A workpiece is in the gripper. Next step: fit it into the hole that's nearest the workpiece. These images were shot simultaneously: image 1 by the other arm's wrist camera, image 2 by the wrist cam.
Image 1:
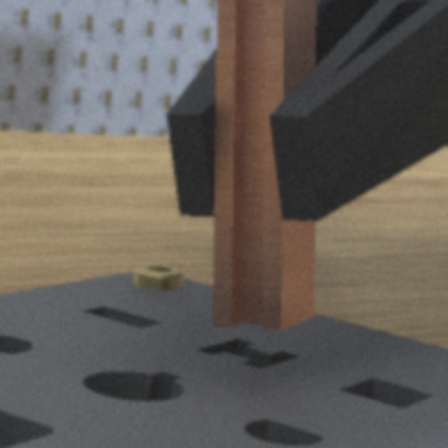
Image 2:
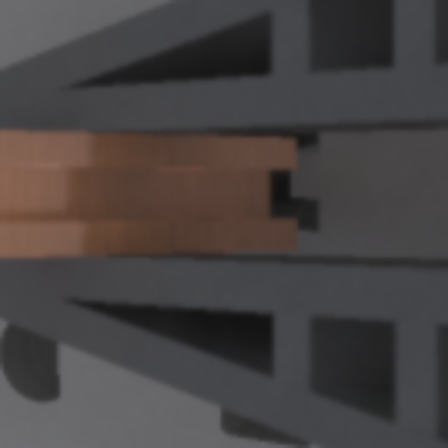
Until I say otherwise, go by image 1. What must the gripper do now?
Tilt the workpiece's rear end 9° right and 2° toward the camera, pivoting on its leading end. Turn it 5° clockwise, as seen from its rear end. Shift the workpiece 1 mm left. Then guide it straight in.

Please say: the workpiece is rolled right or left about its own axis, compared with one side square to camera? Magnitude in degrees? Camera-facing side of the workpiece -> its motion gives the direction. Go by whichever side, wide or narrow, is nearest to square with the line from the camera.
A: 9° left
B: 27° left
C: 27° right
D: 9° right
B
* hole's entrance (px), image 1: (248, 353)
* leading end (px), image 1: (264, 321)
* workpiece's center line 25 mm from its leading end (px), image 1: (266, 54)
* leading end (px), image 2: (246, 194)
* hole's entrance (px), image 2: (266, 171)
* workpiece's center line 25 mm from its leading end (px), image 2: (17, 194)
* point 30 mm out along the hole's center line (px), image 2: (7, 245)
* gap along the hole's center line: 3 mm
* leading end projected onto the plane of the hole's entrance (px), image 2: (270, 187)
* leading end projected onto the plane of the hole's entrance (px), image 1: (259, 355)
